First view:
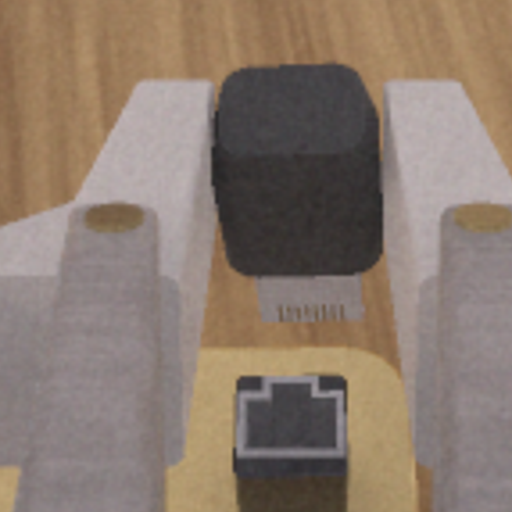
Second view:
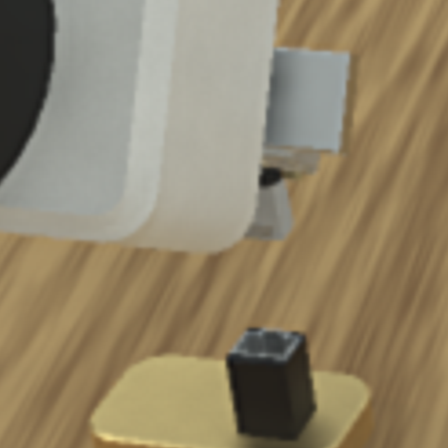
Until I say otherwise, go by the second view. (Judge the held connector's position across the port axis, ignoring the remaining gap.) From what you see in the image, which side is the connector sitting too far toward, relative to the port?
The right

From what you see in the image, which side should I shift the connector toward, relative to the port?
The left

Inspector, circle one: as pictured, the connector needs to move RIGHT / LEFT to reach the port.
Left
